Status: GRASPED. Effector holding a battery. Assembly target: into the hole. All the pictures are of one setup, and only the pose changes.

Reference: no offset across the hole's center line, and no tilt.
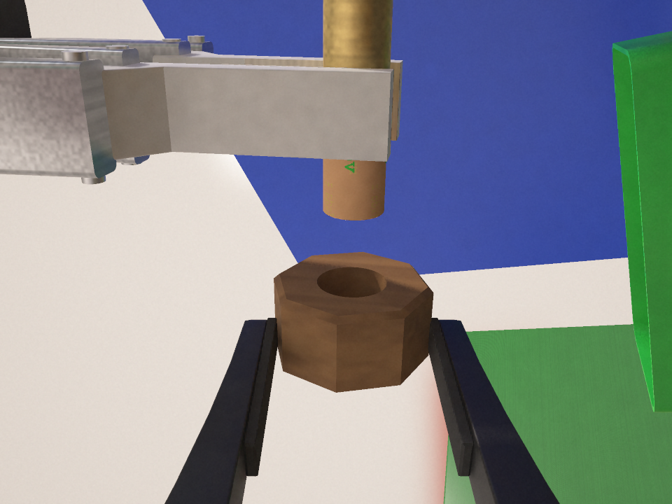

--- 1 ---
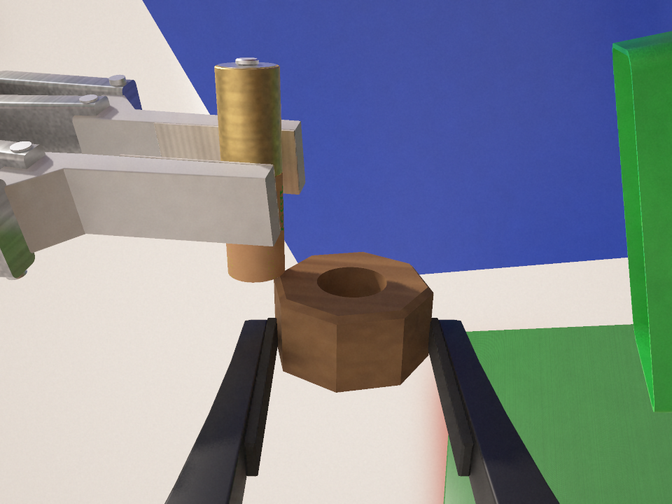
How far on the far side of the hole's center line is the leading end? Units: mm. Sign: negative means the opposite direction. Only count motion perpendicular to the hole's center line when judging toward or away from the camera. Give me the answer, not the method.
6

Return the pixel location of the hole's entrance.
(351, 281)

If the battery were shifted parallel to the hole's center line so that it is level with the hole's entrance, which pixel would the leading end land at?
(256, 272)

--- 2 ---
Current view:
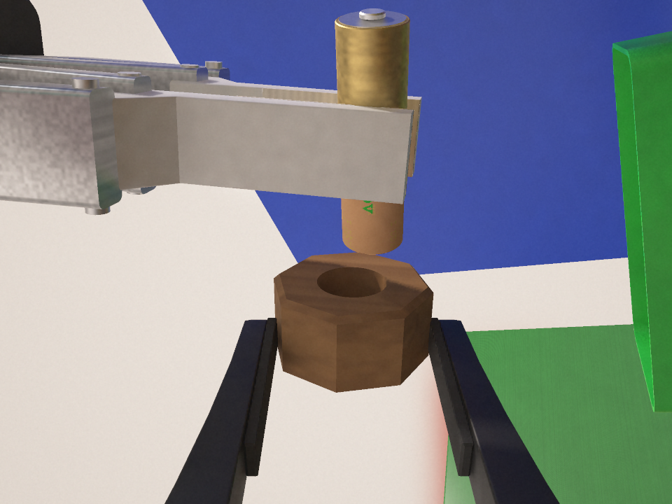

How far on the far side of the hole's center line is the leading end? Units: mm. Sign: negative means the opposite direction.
0

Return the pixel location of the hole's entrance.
(351, 281)

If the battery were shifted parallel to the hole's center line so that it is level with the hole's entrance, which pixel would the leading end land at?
(371, 282)

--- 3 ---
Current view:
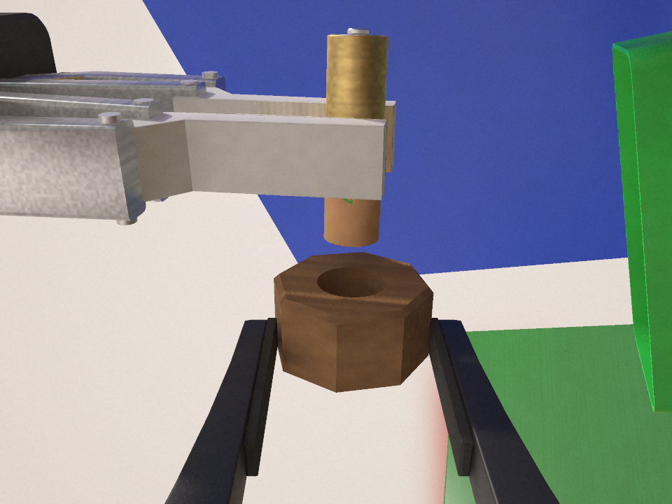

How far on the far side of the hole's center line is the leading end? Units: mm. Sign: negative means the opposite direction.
12

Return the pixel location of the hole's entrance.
(351, 281)

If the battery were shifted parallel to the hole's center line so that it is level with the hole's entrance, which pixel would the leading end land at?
(350, 261)

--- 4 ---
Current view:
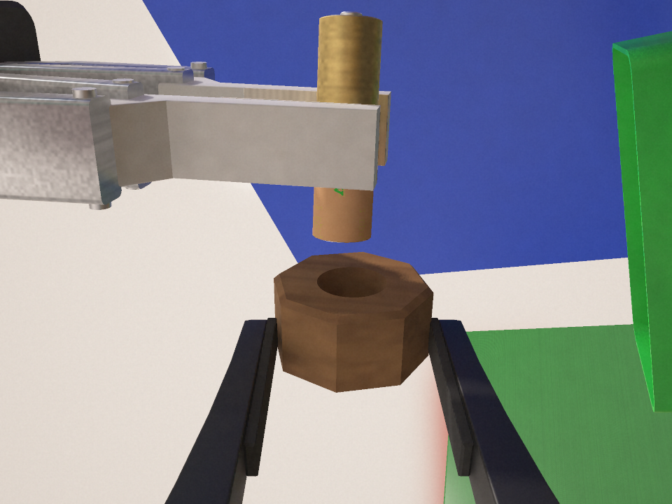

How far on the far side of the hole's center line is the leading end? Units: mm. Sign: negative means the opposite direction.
3

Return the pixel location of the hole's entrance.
(351, 281)

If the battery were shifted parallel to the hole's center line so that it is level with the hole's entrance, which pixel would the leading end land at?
(341, 275)

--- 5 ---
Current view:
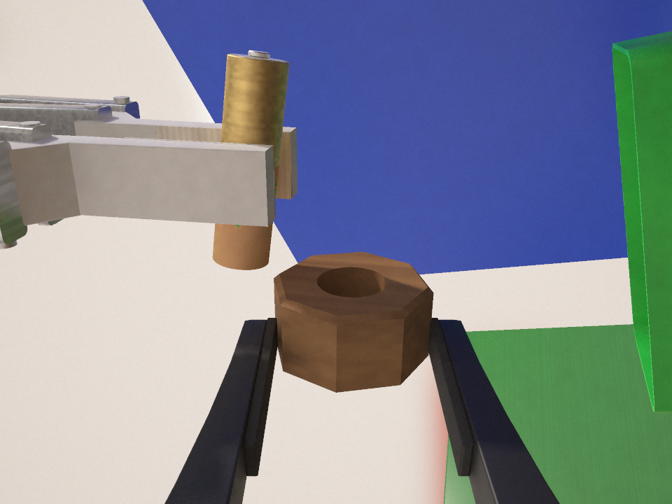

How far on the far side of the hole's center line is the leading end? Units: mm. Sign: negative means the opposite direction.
10

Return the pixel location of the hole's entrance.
(351, 281)

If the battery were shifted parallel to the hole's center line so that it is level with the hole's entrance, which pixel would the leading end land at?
(241, 267)

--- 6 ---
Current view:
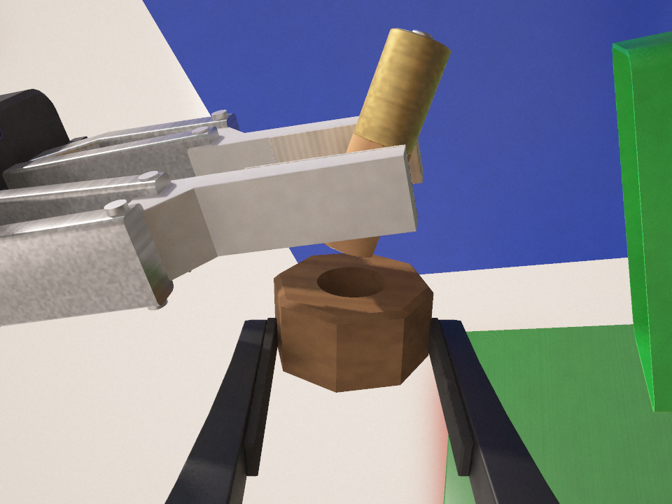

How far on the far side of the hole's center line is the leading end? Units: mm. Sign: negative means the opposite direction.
0

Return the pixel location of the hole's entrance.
(351, 281)

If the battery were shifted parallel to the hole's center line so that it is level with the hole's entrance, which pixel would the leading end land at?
(343, 281)

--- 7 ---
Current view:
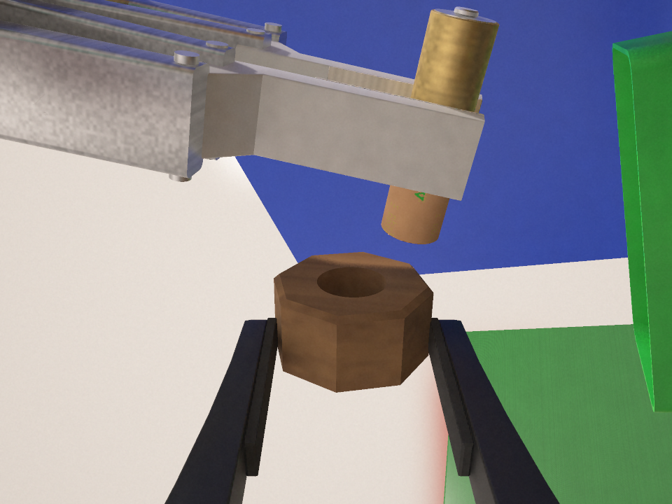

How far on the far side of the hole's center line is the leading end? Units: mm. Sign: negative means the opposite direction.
5

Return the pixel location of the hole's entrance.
(351, 281)

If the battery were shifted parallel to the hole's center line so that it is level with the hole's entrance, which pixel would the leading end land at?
(406, 275)
